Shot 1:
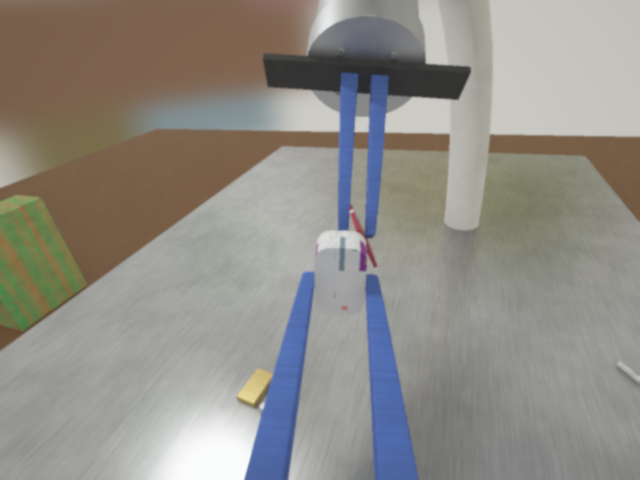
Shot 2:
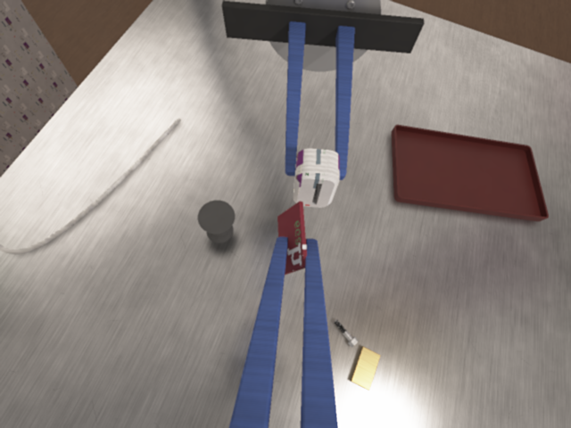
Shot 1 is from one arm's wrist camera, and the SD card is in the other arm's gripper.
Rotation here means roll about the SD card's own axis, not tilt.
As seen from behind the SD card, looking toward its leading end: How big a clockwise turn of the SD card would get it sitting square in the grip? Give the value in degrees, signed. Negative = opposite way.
-29
